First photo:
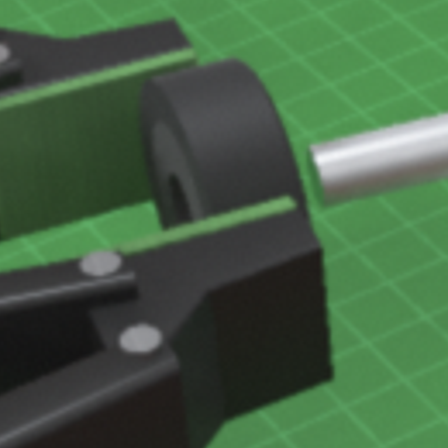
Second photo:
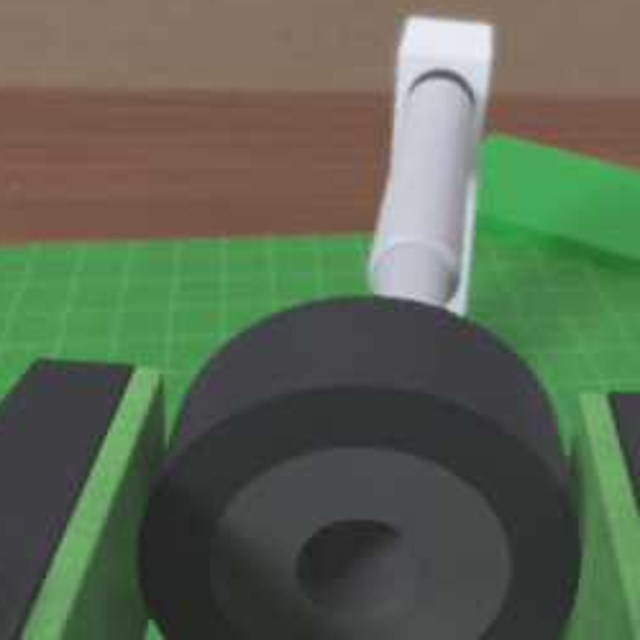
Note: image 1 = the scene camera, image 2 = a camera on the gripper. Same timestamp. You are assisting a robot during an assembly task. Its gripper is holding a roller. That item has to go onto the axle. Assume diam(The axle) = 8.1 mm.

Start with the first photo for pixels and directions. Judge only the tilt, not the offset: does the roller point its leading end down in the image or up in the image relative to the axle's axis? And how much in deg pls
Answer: 2° up

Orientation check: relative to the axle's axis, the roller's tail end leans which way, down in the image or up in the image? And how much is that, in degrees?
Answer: 2° down

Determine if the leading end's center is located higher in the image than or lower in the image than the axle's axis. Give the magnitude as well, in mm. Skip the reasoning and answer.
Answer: 0 mm

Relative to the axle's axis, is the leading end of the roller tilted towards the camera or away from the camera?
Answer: Away

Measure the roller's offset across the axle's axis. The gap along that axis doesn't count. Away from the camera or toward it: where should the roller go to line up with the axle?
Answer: Toward it

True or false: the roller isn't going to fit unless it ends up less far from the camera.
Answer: True
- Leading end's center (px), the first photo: (271, 185)
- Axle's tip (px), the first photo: (315, 177)
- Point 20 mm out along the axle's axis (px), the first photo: (161, 214)
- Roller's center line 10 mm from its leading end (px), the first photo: (196, 205)
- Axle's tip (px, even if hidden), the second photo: (394, 409)
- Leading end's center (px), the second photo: (368, 456)
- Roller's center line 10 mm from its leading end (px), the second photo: (361, 549)
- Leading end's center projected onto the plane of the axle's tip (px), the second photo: (375, 414)
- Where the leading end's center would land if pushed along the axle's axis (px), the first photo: (311, 175)

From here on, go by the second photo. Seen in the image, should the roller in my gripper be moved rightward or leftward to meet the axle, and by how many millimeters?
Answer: Rightward, 2 mm

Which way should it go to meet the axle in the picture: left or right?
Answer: Right

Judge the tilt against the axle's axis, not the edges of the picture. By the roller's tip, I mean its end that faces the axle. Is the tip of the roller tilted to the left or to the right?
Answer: The tip is tilted to the left.

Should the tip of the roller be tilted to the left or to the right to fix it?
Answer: The tip should be tilted to the right.
